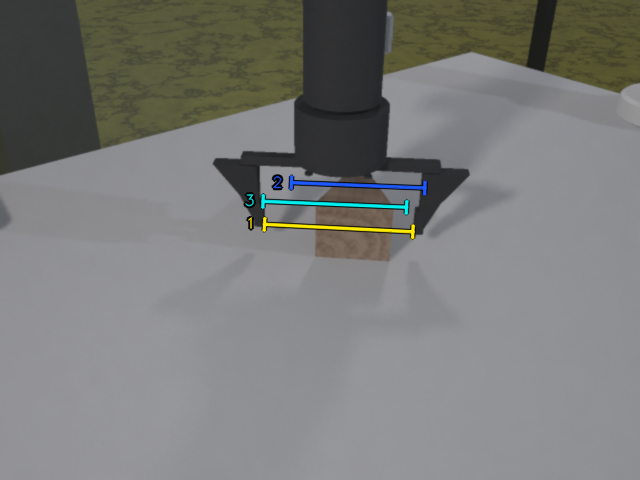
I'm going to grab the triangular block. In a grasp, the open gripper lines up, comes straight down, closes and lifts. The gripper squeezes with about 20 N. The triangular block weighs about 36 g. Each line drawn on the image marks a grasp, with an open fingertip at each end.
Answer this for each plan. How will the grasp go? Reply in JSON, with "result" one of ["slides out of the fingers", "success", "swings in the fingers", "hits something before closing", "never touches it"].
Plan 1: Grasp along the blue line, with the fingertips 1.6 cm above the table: {"result": "never touches it"}
